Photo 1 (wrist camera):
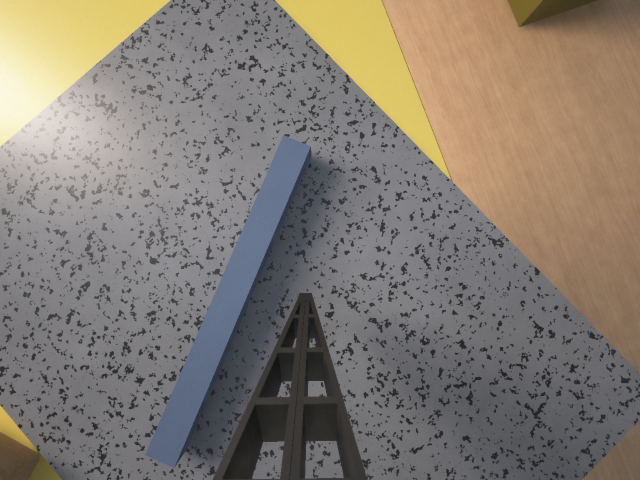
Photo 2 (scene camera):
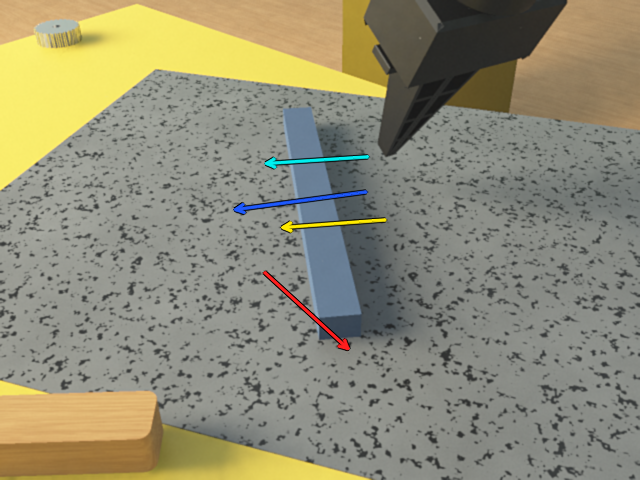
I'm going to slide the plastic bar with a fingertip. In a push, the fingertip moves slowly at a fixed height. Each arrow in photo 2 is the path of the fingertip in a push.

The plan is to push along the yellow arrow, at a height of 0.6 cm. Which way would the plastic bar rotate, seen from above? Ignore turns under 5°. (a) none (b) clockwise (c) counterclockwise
b
